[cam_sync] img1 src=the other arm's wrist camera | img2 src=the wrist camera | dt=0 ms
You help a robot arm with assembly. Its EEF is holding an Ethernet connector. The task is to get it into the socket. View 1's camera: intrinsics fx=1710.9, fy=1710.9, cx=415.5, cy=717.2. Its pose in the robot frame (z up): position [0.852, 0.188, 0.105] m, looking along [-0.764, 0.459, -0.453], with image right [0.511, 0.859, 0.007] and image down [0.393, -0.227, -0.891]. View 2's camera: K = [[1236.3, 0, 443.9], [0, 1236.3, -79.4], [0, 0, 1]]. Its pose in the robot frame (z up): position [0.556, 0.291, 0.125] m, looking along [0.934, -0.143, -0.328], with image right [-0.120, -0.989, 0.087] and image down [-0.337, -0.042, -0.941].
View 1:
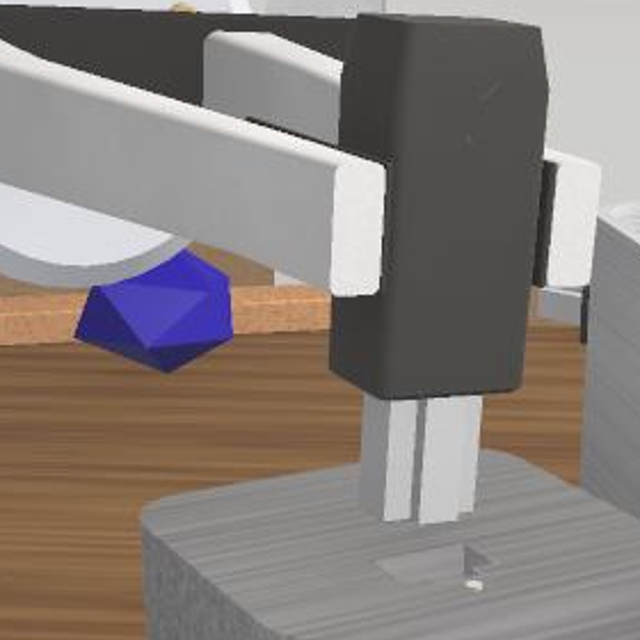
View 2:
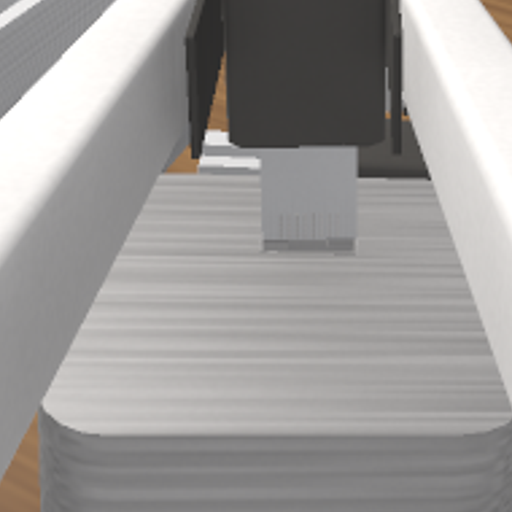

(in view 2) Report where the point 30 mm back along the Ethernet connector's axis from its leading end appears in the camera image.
[307, 7]
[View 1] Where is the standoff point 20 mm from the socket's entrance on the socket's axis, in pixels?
[437, 392]
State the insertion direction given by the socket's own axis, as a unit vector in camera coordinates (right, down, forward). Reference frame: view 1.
[-0.01, 0.89, 0.45]
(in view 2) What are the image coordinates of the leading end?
[310, 226]
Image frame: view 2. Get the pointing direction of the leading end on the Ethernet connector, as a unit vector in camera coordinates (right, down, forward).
[-0.02, 0.94, 0.33]
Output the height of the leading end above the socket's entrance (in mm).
4.8 mm
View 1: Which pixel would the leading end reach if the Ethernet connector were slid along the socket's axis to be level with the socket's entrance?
[415, 548]
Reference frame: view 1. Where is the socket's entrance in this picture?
[435, 562]
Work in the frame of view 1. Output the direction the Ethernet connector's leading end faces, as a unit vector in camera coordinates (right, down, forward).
[-0.07, 0.90, 0.43]
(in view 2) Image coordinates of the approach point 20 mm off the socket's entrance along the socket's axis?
[317, 100]
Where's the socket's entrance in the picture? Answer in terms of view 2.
[309, 236]
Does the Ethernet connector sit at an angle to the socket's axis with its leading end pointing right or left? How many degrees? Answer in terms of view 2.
Right, 3.8°
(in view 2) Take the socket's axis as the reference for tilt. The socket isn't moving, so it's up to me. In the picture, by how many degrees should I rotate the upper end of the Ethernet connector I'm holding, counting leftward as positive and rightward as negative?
-3.8°
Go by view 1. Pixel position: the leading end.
[415, 509]
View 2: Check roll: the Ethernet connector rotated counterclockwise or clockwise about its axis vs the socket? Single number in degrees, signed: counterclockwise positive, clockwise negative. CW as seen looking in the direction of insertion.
-1.8
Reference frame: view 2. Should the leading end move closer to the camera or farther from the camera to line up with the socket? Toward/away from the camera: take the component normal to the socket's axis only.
Farther
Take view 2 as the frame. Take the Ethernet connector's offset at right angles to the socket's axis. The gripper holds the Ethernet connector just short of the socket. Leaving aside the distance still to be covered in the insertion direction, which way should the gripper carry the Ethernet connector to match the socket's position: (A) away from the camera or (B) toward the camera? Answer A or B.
A
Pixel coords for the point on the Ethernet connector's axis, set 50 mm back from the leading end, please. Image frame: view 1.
[446, 47]
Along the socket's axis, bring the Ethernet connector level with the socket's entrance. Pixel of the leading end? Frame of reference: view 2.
[308, 258]
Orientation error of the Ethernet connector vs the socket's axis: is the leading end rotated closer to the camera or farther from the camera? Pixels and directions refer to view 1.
Closer
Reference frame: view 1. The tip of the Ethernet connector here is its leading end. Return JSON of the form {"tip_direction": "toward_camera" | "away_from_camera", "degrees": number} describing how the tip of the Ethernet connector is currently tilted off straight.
{"tip_direction": "toward_camera", "degrees": 1.7}
